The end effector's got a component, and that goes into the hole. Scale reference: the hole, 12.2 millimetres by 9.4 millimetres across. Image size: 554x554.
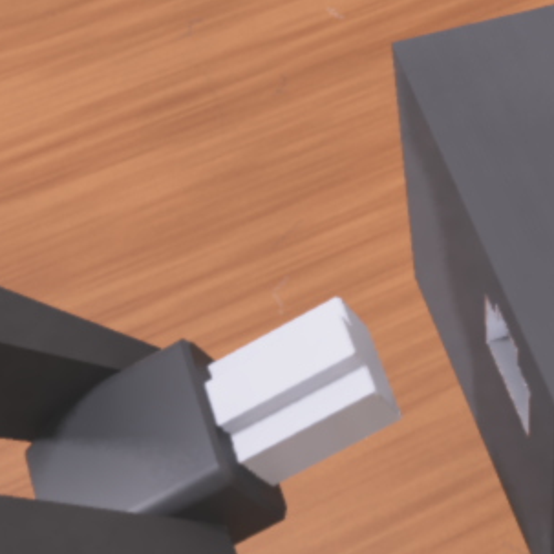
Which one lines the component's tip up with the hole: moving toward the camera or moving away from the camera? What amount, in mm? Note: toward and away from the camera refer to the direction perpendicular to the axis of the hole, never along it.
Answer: away, 0.7 mm
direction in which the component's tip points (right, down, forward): [0.89, -0.45, -0.12]
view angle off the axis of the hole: 79°
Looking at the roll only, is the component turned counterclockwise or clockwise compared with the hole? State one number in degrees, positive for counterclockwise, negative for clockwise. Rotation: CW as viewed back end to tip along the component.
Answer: -3
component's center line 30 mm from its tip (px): (109, 495)
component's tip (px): (370, 357)
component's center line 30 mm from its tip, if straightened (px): (60, 444)
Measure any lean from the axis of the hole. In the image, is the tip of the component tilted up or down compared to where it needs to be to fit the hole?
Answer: up
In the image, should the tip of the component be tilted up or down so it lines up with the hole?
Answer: down
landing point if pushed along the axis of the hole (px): (496, 321)
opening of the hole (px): (507, 365)
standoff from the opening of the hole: 12.9 mm
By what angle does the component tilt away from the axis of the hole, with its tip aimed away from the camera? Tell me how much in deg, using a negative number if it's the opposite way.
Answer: -17
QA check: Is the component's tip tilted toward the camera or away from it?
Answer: The tip is tilted 17° toward the camera.
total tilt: 21°
